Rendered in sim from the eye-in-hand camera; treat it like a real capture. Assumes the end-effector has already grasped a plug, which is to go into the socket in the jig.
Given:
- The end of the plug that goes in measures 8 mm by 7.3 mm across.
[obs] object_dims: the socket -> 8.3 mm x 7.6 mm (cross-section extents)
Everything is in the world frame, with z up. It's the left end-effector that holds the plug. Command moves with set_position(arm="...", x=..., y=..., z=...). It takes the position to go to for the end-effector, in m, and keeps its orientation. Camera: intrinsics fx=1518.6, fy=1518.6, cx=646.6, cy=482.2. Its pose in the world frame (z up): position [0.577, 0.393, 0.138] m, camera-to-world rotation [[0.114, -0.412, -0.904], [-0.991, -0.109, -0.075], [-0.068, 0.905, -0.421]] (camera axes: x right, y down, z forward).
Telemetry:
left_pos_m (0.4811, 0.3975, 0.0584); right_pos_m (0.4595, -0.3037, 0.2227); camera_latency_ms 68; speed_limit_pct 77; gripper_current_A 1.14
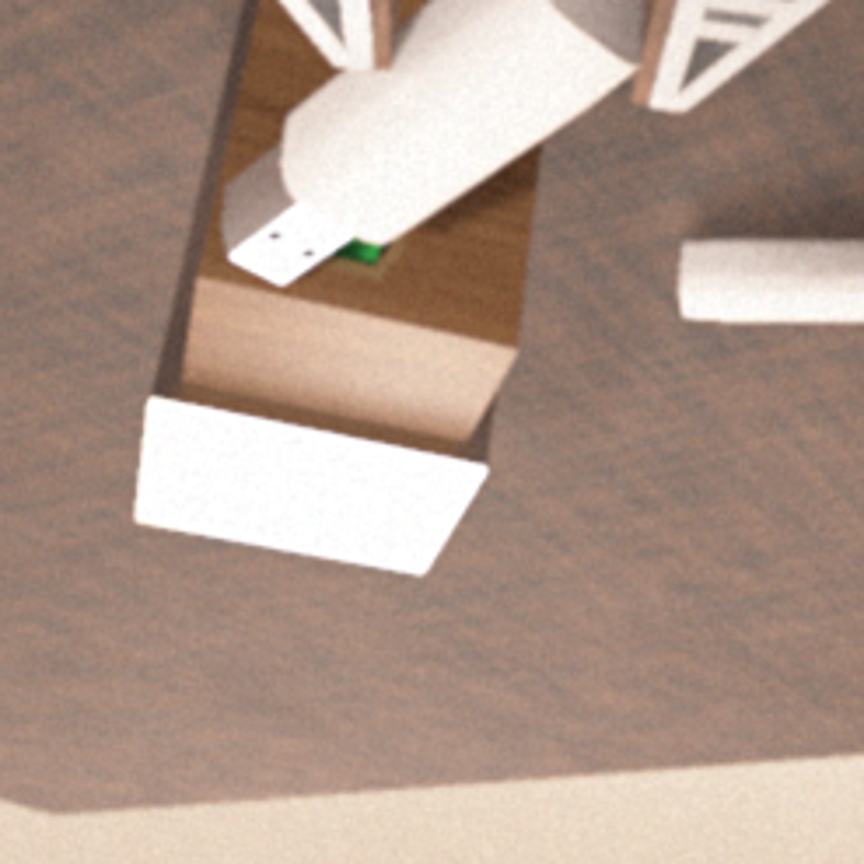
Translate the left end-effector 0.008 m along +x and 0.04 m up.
set_position(arm="left", x=0.4891, y=0.3975, z=0.0984)
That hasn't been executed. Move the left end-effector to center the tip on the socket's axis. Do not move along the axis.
set_position(arm="left", x=0.4793, y=0.3897, z=0.0527)
